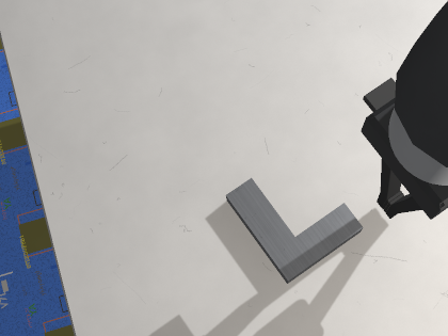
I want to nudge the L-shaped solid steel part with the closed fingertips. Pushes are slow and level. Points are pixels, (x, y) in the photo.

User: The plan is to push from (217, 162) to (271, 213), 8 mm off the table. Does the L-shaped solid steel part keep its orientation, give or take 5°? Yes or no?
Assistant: Yes
